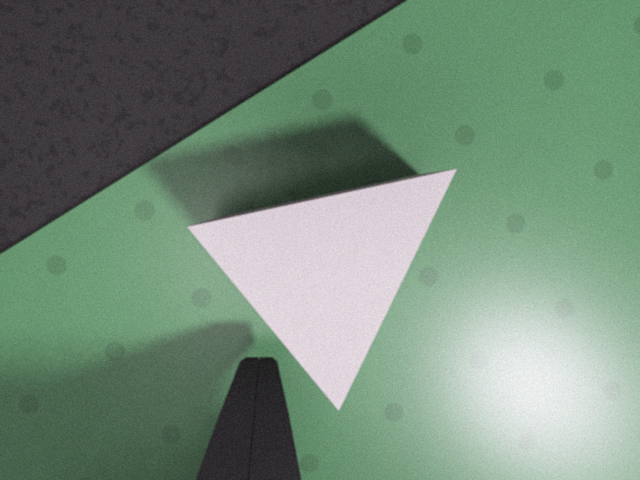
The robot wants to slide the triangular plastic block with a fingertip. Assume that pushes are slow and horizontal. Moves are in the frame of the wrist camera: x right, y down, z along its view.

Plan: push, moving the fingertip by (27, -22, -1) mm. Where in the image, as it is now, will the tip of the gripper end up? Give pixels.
(370, 275)

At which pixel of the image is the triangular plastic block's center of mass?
(324, 259)

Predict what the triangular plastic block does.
It slides, and turns counterclockwise by about 45° (seen from above).

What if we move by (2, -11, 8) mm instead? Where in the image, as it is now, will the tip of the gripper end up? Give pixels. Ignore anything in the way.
(271, 314)

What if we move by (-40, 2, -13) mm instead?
(72, 382)

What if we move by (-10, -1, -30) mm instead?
(190, 390)
